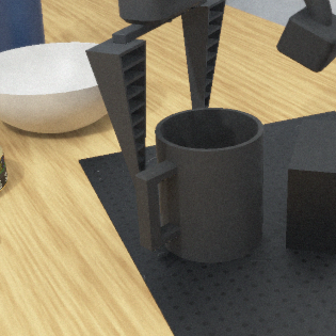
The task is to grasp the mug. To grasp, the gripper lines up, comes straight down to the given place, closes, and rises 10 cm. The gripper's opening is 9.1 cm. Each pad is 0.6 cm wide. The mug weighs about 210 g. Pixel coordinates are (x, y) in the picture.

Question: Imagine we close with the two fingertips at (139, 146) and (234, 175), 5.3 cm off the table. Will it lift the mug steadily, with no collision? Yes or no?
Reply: Yes
